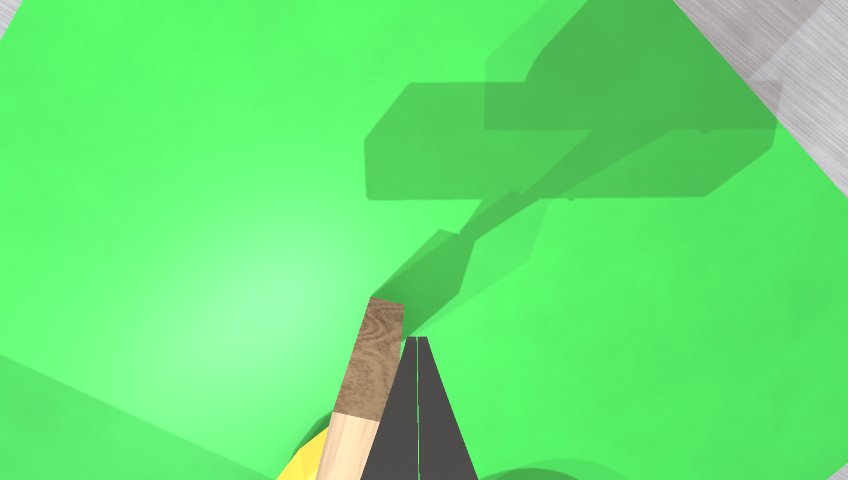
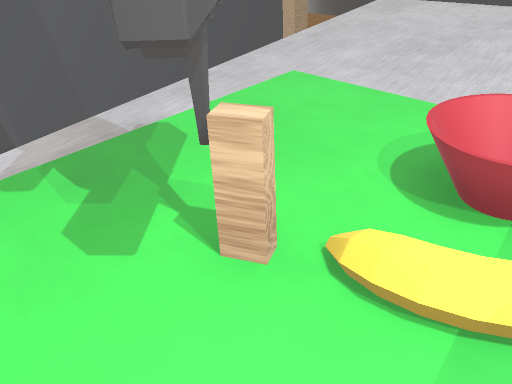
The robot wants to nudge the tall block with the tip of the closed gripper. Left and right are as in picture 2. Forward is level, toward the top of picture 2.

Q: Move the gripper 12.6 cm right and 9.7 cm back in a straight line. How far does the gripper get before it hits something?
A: About 0.9 cm
